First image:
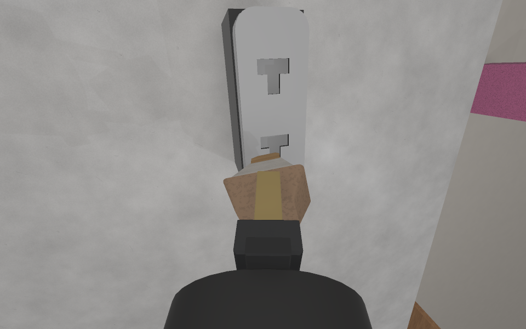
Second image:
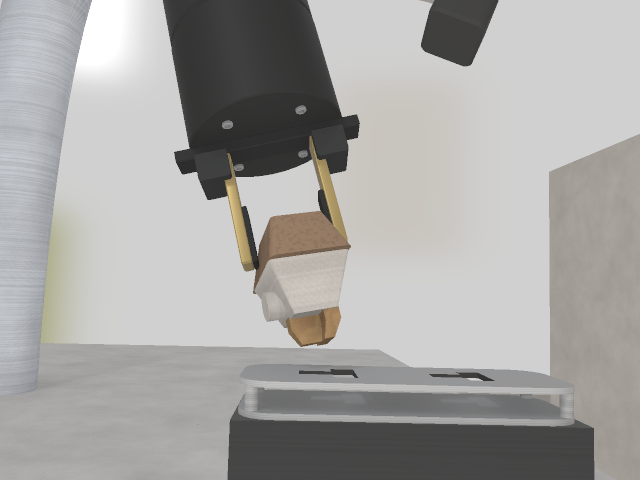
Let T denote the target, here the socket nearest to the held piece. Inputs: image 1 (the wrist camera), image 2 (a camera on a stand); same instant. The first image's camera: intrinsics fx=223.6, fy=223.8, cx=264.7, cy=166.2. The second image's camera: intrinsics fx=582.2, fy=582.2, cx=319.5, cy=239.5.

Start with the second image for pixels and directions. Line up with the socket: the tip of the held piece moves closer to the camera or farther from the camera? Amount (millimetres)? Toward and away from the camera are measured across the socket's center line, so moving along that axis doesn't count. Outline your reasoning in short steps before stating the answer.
The second image: leading end at (316, 343), socket at (327, 372)
The first image: leading end at (268, 161), socket at (275, 149)
Let g be the gap along the axis, d the offset away from the second image's camera, and s the offset to the right in the second image
s ≈ -4.9 mm
In the second image it looks 12.2 mm out along the axis: 0.99 g + 0.14 d = 12.2
In the first image it looks -9.6 mm across the axis (right is positive): -0.76 d + 0.65 s = -9.6
Solving: g = 11.1 mm, d = 8.4 mm
Answer: closer, 8.4 mm

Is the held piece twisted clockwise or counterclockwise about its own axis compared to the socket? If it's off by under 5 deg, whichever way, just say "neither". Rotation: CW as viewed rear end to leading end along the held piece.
counterclockwise

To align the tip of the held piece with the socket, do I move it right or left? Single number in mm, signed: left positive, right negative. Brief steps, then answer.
Leading end at (316, 343), socket at (327, 372)
Gap along the axis ≈ 11.2 mm
Pushed straight in, it lands at (315, 369)
Its miss has a component of 11.7 px left
Scale that way ≈ 2.39 px/mm
Offset = 11.7 / 2.39 = 4.9 mm
Answer: -4.9

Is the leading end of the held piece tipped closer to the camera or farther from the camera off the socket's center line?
closer

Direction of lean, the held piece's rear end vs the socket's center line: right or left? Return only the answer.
left

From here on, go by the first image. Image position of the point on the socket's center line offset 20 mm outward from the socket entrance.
(283, 158)

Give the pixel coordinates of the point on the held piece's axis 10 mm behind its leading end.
(268, 169)

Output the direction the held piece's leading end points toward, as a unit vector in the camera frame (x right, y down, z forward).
[0.01, -0.62, 0.78]

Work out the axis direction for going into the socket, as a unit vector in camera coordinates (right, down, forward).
[-0.25, -0.38, 0.89]

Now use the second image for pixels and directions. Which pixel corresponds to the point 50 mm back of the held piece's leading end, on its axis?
(291, 236)

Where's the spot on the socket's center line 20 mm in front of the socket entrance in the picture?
(328, 323)

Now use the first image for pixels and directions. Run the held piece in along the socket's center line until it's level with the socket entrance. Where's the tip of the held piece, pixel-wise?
(264, 156)

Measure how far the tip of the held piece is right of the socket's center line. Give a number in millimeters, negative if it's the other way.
-8.5

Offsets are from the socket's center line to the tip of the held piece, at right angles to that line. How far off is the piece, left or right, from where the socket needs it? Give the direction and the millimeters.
8.5 mm left

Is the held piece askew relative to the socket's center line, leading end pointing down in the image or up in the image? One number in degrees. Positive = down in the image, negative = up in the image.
-15

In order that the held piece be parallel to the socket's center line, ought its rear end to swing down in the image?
no
